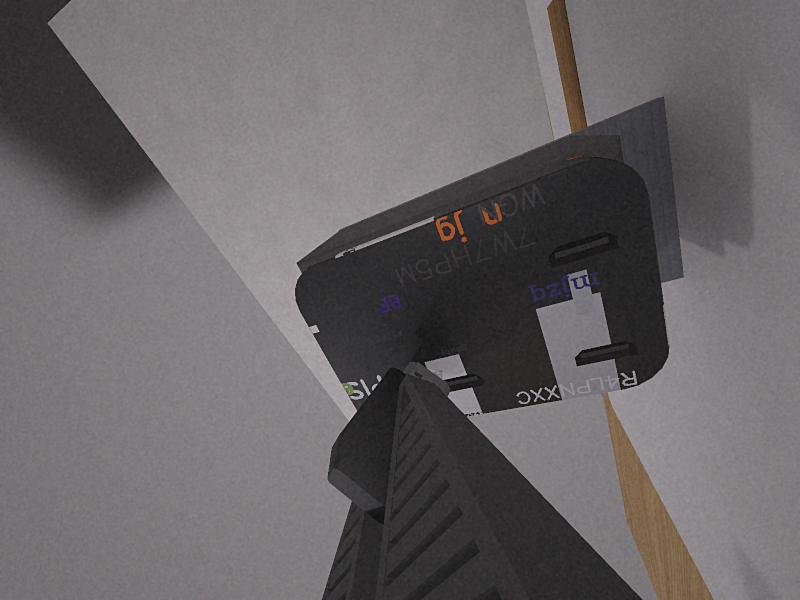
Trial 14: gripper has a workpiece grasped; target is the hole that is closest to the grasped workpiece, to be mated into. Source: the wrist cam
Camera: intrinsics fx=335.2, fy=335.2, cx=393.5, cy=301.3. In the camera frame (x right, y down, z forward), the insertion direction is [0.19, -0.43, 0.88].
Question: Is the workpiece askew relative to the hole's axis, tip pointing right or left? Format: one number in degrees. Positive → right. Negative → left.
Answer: 16
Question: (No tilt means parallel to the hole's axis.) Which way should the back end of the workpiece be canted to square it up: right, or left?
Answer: It should be canted right.
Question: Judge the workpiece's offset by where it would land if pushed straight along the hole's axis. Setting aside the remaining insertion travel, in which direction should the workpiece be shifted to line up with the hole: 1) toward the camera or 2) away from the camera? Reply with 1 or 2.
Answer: 2
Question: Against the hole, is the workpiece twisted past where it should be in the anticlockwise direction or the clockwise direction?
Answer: clockwise
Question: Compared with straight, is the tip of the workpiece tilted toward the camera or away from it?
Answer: The tip is tilted 4° toward the camera.
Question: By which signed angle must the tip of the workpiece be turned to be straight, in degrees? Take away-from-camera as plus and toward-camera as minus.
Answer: +4°
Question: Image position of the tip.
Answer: (429, 376)
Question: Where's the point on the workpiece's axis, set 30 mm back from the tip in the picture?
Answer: (379, 461)
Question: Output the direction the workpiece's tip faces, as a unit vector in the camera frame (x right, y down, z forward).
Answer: [0.45, -0.45, 0.77]
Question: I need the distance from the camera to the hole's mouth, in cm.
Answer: 10.3 cm
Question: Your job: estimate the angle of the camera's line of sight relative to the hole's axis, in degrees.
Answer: 39°
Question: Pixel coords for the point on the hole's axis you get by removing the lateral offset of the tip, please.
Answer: (458, 388)
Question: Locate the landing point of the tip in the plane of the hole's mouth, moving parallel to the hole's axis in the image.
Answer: (430, 372)
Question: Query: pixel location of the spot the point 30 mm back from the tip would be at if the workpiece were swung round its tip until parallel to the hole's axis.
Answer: (416, 466)
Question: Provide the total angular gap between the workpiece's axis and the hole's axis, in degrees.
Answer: 16°
